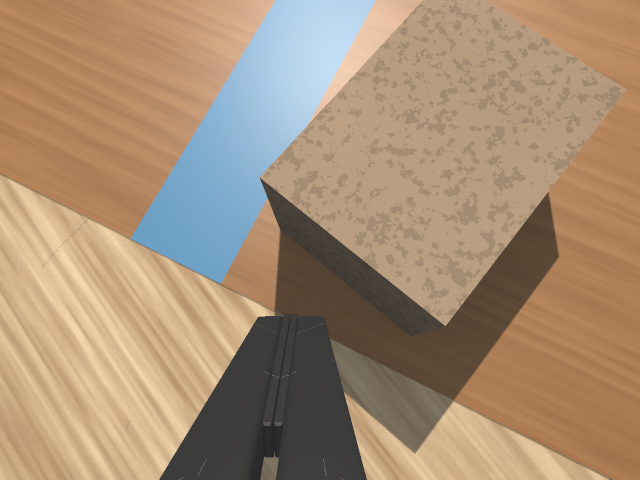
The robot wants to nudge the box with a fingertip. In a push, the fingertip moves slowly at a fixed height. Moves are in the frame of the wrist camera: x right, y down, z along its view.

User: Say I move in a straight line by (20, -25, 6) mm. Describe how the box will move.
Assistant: It slides along with almost no turn.

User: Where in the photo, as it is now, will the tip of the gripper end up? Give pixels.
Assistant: (370, 227)

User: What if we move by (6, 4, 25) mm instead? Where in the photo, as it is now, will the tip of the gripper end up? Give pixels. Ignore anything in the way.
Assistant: (315, 325)
